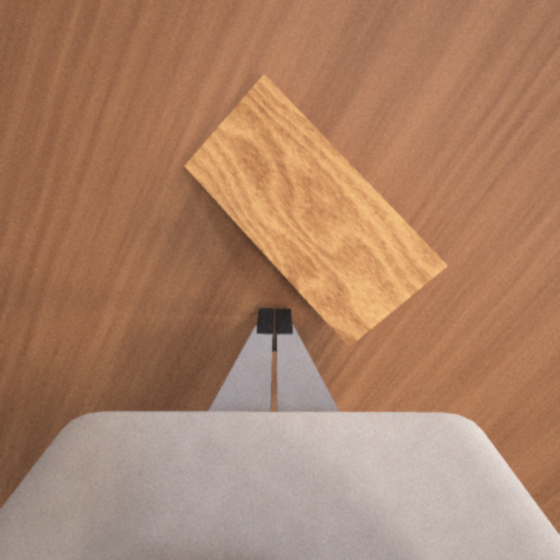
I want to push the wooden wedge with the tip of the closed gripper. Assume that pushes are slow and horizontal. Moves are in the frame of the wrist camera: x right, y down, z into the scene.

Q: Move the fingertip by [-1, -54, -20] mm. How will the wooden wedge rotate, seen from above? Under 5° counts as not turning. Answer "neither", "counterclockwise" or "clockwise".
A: clockwise
